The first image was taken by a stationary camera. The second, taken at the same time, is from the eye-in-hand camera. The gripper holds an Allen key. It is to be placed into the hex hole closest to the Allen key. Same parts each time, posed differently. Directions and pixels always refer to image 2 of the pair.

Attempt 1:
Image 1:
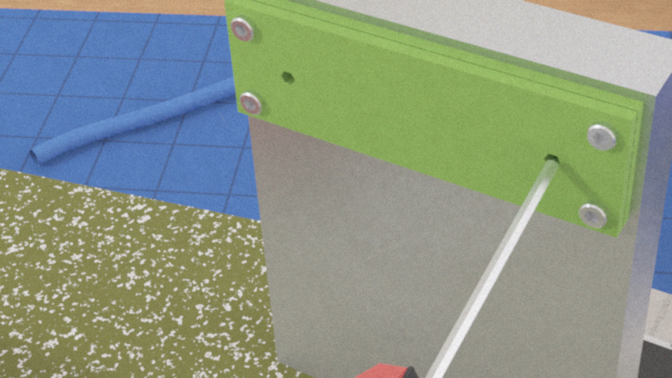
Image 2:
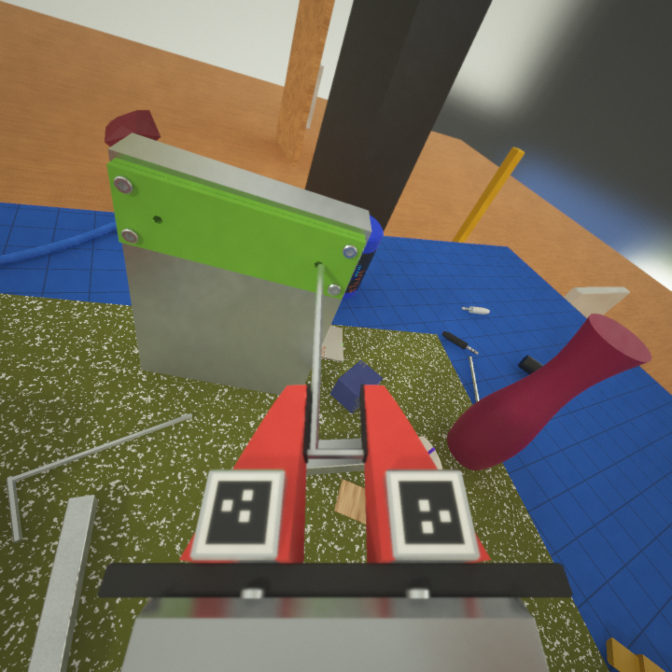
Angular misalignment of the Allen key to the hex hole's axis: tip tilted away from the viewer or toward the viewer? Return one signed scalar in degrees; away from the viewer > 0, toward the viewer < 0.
-7
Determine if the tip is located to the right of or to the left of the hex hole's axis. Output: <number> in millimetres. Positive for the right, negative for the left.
1.1
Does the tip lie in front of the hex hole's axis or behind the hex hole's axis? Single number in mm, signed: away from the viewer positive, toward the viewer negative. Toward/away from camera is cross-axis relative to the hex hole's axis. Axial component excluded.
-0.8
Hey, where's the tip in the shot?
(320, 266)
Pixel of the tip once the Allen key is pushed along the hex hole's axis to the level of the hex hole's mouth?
(321, 263)
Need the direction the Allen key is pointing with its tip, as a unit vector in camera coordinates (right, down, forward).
[0.00, -0.79, 0.61]

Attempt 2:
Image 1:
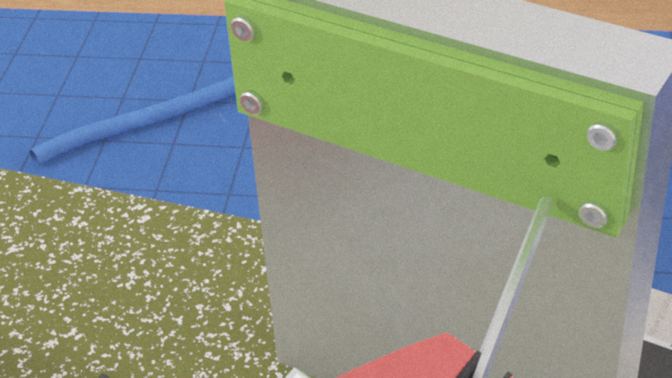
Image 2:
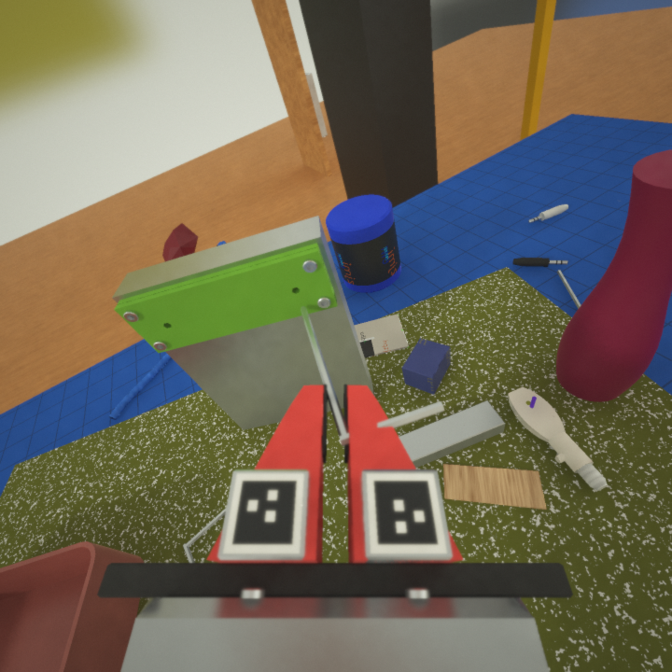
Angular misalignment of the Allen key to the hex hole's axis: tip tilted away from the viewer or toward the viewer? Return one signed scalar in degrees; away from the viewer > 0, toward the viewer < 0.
14
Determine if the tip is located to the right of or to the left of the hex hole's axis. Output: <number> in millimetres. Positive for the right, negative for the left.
3.5
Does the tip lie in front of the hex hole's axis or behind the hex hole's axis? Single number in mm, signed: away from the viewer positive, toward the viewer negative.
9.1
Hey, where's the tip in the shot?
(303, 308)
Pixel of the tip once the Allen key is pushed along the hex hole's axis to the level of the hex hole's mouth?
(303, 305)
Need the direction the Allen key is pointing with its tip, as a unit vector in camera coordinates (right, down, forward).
[-0.23, -0.51, 0.83]

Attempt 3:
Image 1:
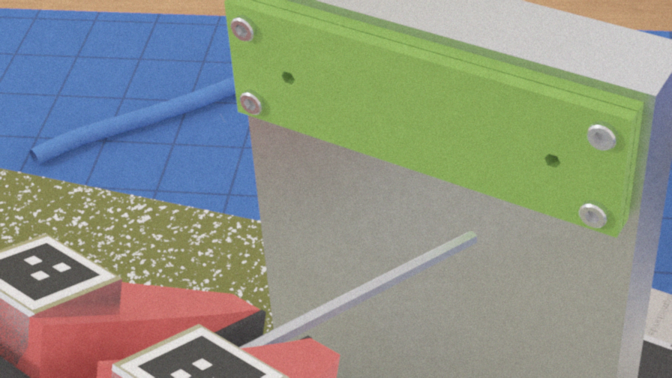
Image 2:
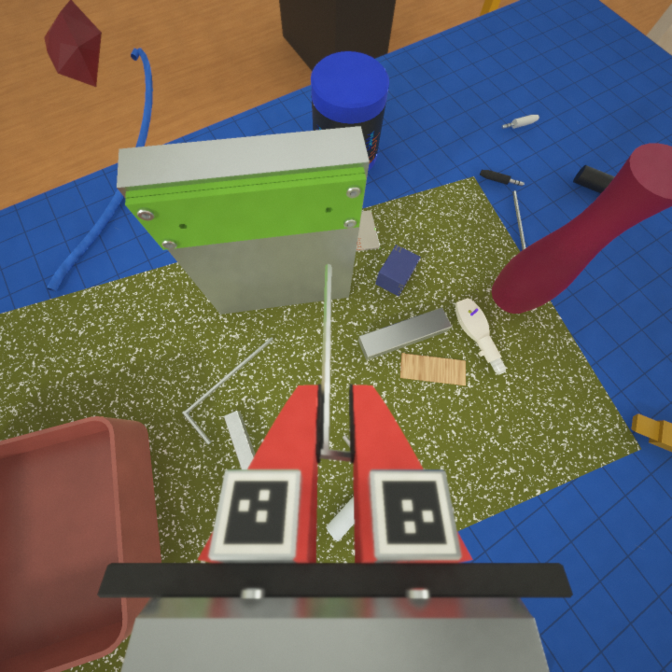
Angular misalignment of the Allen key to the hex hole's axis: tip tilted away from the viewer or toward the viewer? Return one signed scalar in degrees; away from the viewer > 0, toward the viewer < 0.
20
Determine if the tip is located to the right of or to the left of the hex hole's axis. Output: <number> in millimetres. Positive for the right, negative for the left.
-4.6
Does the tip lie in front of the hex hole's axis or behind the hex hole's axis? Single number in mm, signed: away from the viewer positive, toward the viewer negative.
-0.7
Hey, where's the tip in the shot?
(328, 266)
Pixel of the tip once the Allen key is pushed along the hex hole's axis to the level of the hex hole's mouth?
(319, 210)
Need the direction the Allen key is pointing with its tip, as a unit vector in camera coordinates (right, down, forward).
[0.00, -0.79, 0.61]
